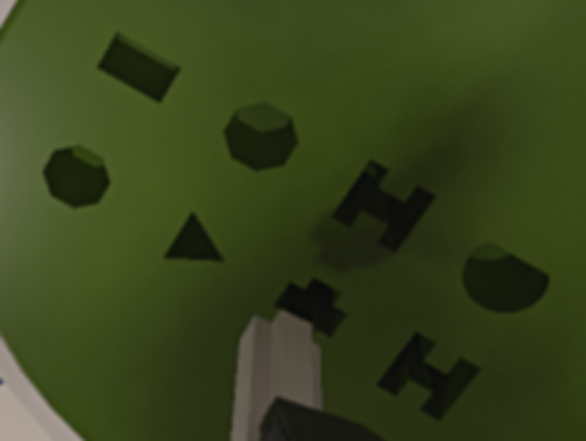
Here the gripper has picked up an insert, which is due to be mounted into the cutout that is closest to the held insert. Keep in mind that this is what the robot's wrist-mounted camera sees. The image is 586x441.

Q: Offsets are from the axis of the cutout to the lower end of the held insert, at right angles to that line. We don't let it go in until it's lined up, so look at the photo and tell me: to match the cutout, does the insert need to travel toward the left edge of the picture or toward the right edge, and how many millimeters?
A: Toward the right edge, 5.0 mm
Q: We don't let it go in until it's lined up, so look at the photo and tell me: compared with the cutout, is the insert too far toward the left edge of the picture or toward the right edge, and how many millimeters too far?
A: Toward the left edge, 5.0 mm
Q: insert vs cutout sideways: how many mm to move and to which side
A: 5.0 mm, right
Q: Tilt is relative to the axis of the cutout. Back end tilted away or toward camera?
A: away
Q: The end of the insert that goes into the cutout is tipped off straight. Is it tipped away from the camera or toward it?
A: toward
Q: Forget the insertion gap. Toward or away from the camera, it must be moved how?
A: Away from the camera
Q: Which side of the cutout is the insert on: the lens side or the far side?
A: the lens side
